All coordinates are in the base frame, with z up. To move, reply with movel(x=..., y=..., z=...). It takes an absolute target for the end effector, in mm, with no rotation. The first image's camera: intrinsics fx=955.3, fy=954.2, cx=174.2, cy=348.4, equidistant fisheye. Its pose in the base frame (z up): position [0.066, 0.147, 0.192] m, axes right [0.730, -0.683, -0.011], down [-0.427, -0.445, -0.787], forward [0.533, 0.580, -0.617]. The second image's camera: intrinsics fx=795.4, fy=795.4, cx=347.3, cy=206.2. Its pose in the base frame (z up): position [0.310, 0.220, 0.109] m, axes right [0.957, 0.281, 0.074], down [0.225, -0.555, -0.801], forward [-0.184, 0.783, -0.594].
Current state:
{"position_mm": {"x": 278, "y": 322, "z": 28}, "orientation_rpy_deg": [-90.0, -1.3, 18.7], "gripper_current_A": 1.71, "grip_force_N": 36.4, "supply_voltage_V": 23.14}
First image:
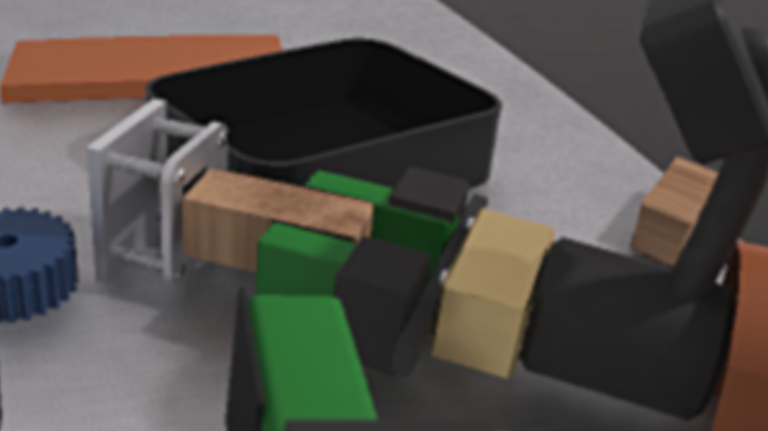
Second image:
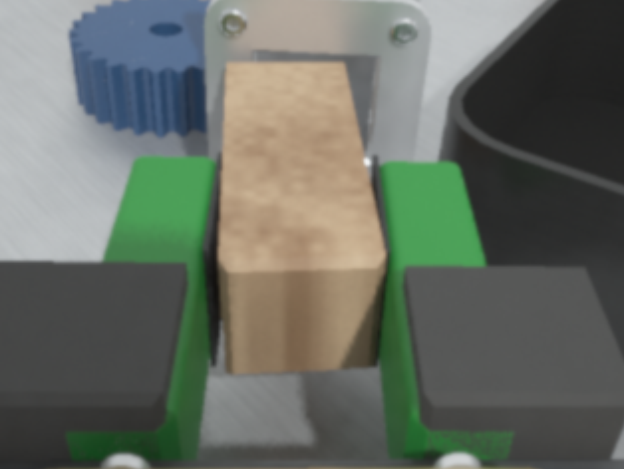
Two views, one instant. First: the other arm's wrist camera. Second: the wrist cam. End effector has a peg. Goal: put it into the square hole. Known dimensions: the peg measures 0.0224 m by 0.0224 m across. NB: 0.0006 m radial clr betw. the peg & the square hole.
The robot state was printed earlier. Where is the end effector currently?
{"x": 278, "y": 322, "z": 28}
